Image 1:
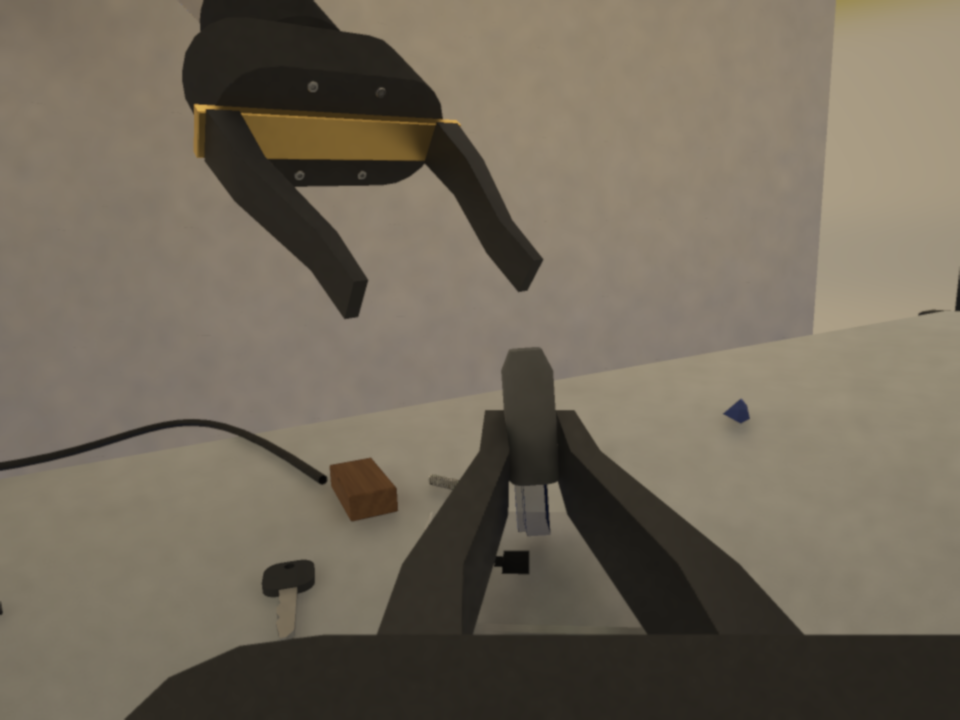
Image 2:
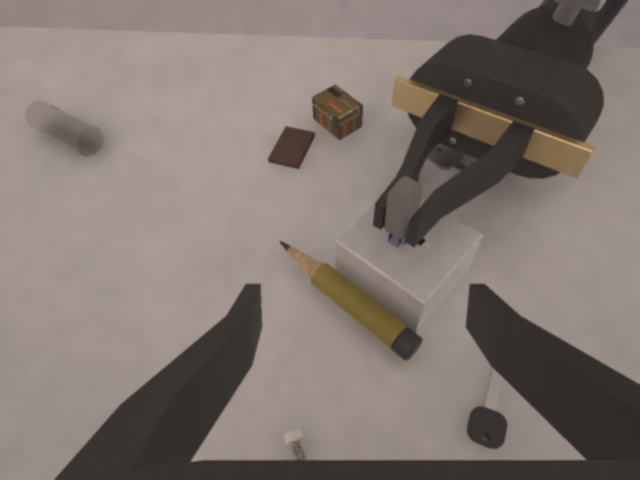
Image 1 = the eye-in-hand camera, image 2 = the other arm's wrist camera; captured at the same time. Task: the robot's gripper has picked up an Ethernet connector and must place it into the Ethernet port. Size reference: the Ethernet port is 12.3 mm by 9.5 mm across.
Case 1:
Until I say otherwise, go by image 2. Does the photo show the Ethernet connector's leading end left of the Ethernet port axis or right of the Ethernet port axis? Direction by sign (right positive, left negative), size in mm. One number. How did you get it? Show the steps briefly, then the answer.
Leading end at (398, 238), Ethernet port at (415, 237)
Gap along the axis ≈ 5.0 mm
Pushed straight in, it lands at (397, 242)
Its miss has a component of 16.7 px left
Scale that way ≈ 1.72 px/mm
Offset = 16.7 / 1.72 = 9.7 mm
Answer: -9.7
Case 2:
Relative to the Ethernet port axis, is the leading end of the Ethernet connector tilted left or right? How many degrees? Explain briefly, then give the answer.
Leading end at (398, 238)
50 mm back along its center line: (405, 188)
If it were straight, that would be at (407, 180)
The difference has a component of 0.3 px left
At about 2.07 px/mm, that's 0.3 / 2.07 = 0.1 mm
Its back end leans asin(0.1 / 50) = 0° that way
Answer: 0°
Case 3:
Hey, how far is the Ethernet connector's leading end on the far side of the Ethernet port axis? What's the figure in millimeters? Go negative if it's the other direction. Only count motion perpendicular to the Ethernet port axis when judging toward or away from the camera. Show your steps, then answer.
Image 2: leading end at (398, 238), Ethernet port at (415, 237)
Image 1: leading end at (536, 528), Ethernet port at (515, 561)
Let g be the gap along the axis, d the offset away from image 2's camera, and s the offset to the right in image 2
s ≈ -9.7 mm
In image 2 it looks -2.2 mm out along the axis: 0.58 g + 0.81 d + 0.02 s = -2.2
In image 1 it looks 9.1 mm out along the axis: 0.87 g - 0.45 d - 0.21 s = 9.1
Solving: g = 5.0 mm, d = -6.0 mm
Answer: -6.0
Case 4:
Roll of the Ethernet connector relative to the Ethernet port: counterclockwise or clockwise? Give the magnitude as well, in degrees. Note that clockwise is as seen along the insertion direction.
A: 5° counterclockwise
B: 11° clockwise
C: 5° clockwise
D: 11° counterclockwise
A
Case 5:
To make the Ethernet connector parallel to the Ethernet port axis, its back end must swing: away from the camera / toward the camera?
Away
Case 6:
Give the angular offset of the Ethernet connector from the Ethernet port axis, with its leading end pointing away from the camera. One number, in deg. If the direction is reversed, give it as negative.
6
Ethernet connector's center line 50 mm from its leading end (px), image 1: (525, 355)
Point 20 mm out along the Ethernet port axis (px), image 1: (514, 493)
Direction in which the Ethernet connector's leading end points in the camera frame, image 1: [0.07, 0.99, 0.09]
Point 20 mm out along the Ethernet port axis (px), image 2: (419, 217)
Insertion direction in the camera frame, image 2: [0.04, 0.57, 0.82]
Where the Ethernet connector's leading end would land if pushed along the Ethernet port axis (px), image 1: (537, 544)
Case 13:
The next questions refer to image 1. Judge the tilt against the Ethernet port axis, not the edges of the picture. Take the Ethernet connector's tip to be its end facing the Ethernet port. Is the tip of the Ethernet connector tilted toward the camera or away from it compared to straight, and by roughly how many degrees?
Toward the camera, 5°
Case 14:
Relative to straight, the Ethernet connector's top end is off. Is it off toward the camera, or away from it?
away
